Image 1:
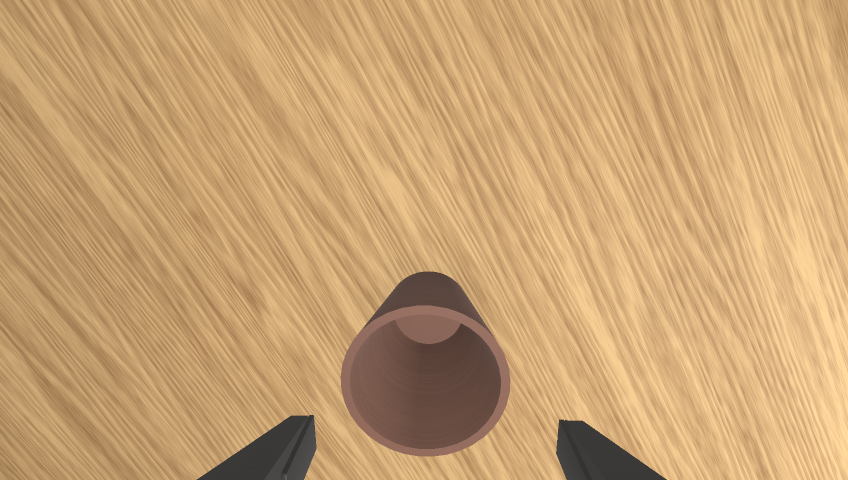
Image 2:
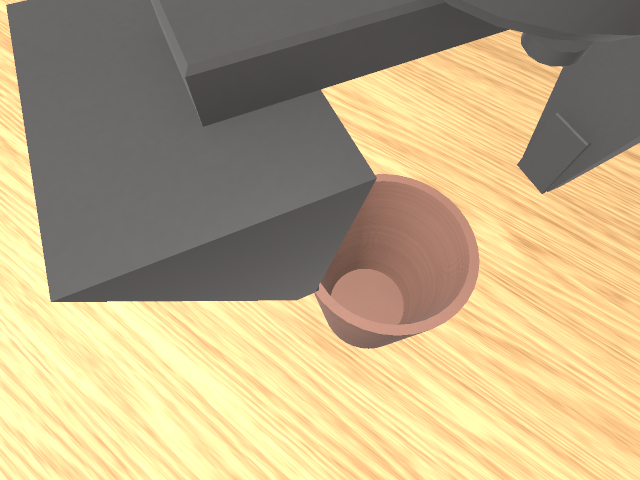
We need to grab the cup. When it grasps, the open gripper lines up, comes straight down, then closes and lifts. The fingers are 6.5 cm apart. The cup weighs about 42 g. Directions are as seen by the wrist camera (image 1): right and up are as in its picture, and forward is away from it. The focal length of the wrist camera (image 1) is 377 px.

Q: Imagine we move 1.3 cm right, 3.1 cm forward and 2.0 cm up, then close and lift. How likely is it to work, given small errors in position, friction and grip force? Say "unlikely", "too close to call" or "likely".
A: unlikely
